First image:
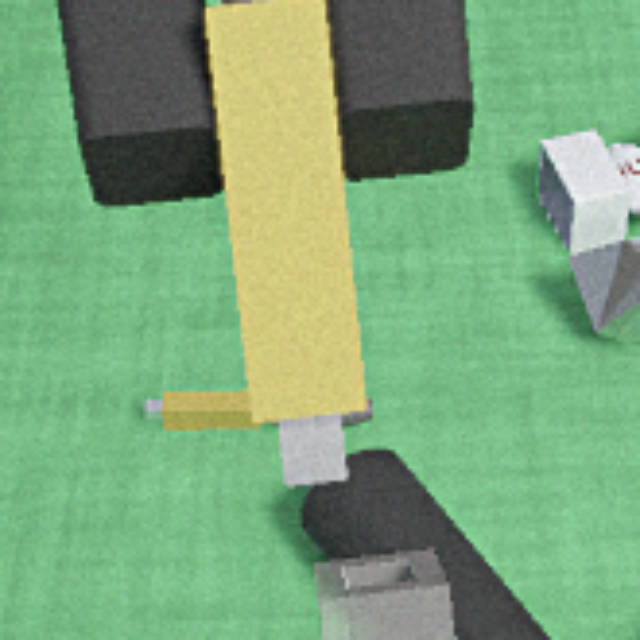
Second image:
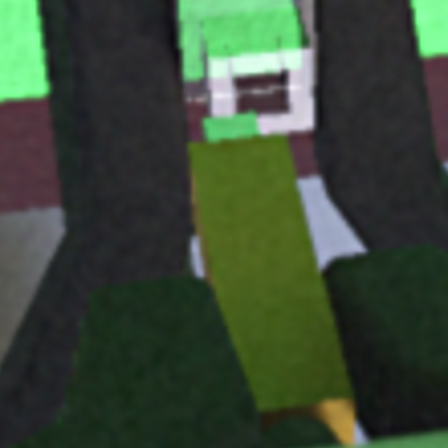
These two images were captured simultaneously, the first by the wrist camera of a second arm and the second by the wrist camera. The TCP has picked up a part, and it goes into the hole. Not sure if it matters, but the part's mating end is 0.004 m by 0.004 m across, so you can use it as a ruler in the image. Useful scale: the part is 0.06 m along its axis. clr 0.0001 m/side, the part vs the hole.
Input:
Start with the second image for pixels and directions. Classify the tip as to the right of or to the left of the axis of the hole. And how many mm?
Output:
3 mm left
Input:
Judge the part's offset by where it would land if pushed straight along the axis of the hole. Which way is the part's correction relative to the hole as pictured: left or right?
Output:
Right
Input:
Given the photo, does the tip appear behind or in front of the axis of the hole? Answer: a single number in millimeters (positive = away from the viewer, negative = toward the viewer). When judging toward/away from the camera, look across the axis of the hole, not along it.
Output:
-2
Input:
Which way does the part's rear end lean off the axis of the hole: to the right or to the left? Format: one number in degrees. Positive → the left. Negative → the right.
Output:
0
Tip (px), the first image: (314, 476)
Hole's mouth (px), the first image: (378, 573)
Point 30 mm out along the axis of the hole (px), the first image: (330, 108)
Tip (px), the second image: (230, 134)
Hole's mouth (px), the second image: (261, 94)
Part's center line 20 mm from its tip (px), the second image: (271, 325)
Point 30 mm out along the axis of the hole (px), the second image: (331, 377)
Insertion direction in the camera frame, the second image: [-0.12, -0.50, 0.86]
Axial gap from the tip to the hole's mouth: 6 mm
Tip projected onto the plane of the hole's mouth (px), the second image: (218, 82)
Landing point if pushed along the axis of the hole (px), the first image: (325, 572)
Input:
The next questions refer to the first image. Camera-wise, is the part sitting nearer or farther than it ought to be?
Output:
farther
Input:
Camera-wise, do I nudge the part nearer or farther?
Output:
nearer
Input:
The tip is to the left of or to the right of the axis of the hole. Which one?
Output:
Left
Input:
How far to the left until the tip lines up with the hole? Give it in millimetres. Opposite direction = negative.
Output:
-3
